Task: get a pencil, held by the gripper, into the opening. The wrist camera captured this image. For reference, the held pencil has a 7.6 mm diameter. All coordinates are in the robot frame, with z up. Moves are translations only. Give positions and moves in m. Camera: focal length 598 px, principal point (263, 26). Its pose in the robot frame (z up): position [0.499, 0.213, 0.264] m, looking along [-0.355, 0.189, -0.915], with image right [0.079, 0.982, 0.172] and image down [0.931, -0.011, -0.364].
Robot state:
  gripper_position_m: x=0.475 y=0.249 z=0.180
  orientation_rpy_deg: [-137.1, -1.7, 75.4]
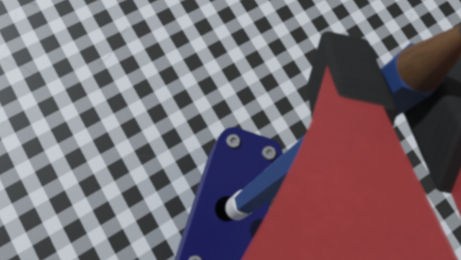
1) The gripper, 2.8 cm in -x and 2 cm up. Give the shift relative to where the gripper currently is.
x=-0.028 y=0.000 z=0.020
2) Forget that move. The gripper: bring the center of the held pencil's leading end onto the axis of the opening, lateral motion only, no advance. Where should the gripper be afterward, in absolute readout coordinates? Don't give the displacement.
x=0.474 y=0.247 z=0.180
